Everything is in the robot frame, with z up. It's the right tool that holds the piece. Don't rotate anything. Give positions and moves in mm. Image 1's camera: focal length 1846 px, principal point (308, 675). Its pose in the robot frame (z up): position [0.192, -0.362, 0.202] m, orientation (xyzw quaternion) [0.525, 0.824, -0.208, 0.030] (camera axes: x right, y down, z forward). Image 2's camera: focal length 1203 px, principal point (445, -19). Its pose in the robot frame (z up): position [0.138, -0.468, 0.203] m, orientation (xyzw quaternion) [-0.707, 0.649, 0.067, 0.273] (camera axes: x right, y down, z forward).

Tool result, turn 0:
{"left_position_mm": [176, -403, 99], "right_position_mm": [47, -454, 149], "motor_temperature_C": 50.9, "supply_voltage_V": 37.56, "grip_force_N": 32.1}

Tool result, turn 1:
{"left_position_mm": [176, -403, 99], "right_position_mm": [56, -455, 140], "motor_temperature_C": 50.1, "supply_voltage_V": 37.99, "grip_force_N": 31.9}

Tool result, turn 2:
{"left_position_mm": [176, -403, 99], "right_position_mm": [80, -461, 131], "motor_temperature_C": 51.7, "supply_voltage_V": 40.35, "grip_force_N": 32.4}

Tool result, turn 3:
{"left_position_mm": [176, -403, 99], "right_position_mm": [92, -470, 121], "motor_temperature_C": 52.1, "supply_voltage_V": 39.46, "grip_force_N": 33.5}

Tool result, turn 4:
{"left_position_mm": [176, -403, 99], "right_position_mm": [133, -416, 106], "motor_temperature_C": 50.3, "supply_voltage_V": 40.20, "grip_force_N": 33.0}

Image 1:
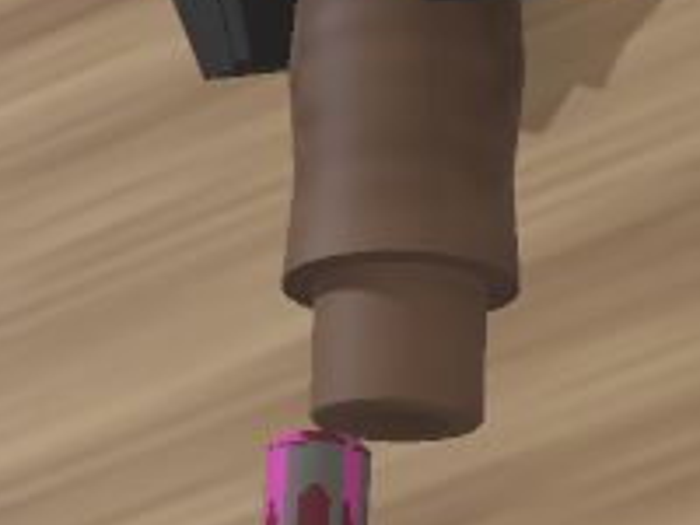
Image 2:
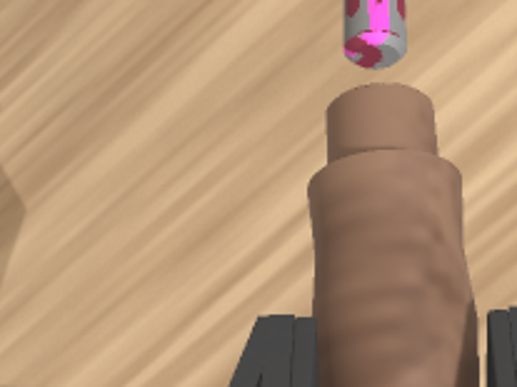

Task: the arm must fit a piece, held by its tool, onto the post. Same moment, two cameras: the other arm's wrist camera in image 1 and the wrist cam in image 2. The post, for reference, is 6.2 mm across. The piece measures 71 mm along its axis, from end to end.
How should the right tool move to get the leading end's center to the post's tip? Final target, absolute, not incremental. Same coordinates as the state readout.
[137, -418, 111]
